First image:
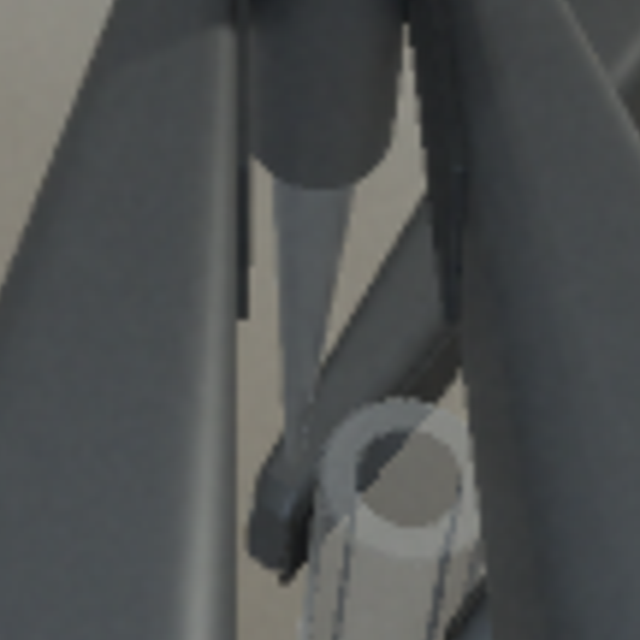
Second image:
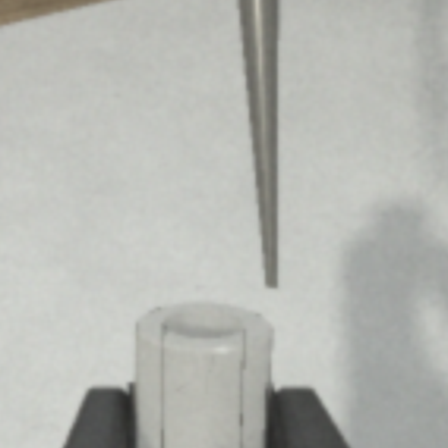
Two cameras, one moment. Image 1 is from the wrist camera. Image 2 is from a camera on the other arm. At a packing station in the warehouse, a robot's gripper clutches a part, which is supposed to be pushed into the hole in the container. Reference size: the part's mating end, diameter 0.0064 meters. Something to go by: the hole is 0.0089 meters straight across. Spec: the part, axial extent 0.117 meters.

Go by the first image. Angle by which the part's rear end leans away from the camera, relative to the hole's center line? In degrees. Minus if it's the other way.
-9
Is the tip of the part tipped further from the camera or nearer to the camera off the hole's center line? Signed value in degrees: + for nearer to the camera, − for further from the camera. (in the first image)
-9
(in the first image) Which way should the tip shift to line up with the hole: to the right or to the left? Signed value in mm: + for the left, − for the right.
-9.5
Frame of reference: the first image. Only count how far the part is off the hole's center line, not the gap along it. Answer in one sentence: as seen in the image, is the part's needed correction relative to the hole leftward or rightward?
Its needed correction is rightward.
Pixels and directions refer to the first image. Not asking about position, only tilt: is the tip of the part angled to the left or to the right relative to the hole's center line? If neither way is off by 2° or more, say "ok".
ok
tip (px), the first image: [293, 458]
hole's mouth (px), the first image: [408, 477]
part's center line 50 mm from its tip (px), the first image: [316, 153]
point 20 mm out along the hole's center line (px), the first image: [431, 336]
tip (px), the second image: [271, 287]
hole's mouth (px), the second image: [203, 323]
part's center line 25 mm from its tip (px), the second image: [261, 64]
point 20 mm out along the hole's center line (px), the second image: [207, 144]
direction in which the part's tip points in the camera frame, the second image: [0.06, 0.99, 0.14]
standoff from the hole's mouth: 2.3 mm
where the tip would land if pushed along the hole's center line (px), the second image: [271, 306]
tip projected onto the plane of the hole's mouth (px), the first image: [291, 474]
